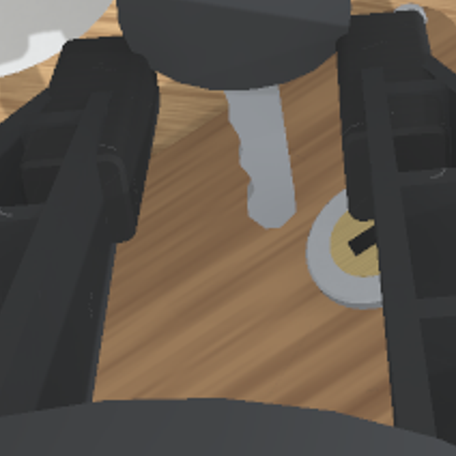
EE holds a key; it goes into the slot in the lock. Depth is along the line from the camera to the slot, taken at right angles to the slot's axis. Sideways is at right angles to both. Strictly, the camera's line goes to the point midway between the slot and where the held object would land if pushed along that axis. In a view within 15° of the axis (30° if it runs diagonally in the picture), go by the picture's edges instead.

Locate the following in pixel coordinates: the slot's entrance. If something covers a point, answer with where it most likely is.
(372, 235)
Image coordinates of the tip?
(273, 220)
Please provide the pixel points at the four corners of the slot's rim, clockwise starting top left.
(346, 242), (389, 214), (398, 229), (355, 257)
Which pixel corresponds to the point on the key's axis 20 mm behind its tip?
(255, 121)
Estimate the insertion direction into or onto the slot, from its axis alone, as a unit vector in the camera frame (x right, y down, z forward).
[0.35, 0.61, 0.71]
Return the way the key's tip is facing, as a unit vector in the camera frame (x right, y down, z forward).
[0.06, 0.68, 0.73]
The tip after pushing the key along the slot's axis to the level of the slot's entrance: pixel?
(302, 258)
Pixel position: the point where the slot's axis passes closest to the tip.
(345, 196)
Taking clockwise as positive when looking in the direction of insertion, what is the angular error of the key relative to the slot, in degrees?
21.5°
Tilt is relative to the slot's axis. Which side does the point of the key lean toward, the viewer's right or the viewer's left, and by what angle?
The viewer's left, 16.1°
